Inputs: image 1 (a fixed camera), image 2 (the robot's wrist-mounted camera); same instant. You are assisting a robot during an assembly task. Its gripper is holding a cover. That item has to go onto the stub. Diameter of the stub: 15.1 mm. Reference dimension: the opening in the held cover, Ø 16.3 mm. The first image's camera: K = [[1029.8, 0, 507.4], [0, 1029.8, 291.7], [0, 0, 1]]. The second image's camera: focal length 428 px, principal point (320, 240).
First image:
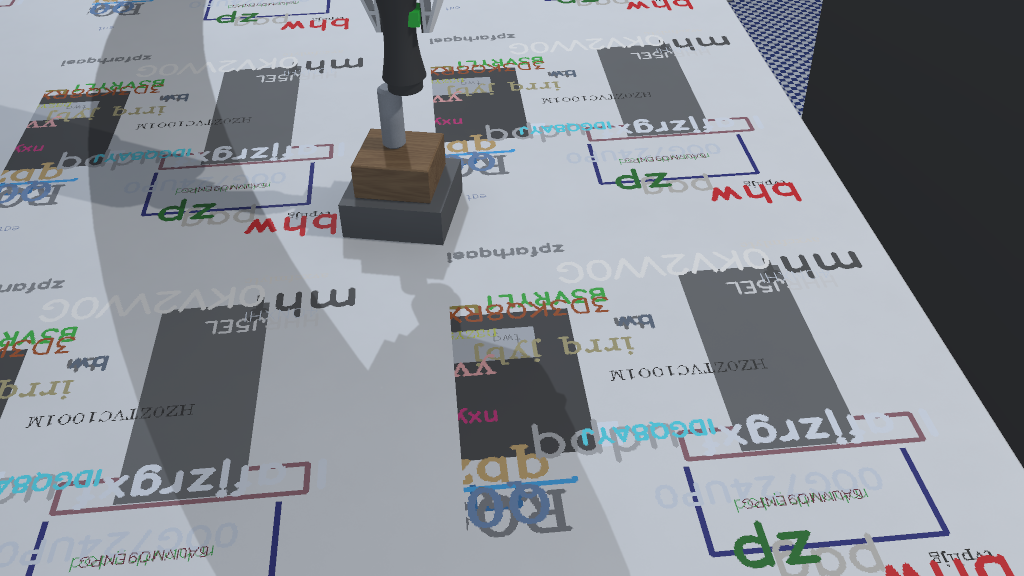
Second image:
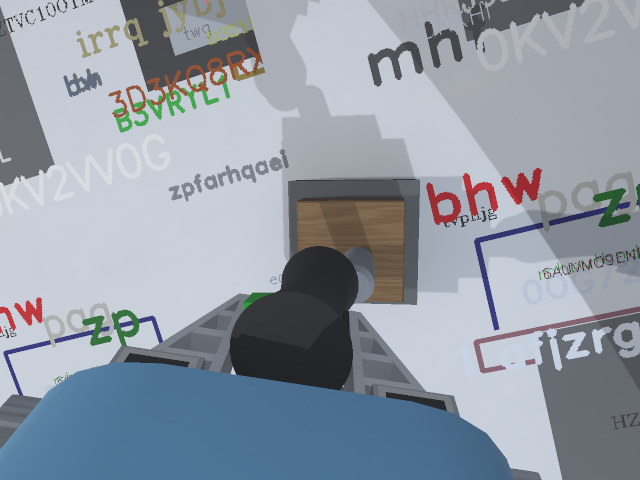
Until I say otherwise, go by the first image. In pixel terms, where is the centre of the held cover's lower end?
(405, 87)
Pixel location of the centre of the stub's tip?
(388, 86)
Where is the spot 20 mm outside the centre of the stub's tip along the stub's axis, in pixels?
(385, 56)
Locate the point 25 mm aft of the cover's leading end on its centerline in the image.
(401, 50)
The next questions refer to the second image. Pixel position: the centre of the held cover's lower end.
(322, 278)
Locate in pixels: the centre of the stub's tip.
(353, 285)
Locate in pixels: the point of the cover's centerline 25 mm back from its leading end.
(313, 298)
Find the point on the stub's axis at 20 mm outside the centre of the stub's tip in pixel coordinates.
(351, 301)
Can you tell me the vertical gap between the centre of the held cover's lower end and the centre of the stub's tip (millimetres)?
1
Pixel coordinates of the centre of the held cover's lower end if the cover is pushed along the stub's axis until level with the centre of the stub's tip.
(322, 277)
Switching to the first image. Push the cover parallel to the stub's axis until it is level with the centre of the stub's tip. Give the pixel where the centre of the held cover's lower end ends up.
(405, 89)
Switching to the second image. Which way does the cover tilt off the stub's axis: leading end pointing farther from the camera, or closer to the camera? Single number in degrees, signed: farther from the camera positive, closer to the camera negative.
0
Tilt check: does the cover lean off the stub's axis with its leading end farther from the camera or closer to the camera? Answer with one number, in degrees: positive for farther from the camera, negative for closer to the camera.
0
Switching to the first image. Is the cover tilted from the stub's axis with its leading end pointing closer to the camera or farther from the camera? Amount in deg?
0 degrees
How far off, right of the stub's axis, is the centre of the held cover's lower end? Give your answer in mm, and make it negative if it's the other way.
10
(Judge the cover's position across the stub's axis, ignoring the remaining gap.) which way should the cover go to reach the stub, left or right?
left
